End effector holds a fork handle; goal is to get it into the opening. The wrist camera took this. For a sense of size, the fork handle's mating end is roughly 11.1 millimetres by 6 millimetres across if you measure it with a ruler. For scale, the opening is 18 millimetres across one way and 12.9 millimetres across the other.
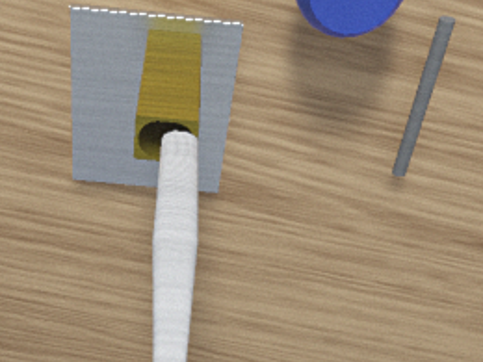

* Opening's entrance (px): (165, 140)
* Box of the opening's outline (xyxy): [138, 121, 193, 159]
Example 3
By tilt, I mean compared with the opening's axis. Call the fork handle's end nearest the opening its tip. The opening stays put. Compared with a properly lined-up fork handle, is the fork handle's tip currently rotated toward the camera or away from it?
The tip is rotated 5° away from the camera.
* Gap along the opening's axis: 8 mm
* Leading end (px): (180, 137)
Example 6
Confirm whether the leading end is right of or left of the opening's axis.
Right
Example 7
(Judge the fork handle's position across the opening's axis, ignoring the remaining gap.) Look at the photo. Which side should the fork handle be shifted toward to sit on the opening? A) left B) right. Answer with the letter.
A
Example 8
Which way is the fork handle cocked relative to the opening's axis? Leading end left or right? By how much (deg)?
0°
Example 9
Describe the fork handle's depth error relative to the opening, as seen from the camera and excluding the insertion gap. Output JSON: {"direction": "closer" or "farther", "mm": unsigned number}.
{"direction": "closer", "mm": 6}
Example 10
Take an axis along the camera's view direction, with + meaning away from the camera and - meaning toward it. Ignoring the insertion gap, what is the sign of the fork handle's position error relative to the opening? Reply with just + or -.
-
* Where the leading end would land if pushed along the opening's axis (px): (180, 124)
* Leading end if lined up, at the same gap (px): (164, 152)
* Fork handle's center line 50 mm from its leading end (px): (176, 218)
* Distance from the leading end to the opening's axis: 7 mm
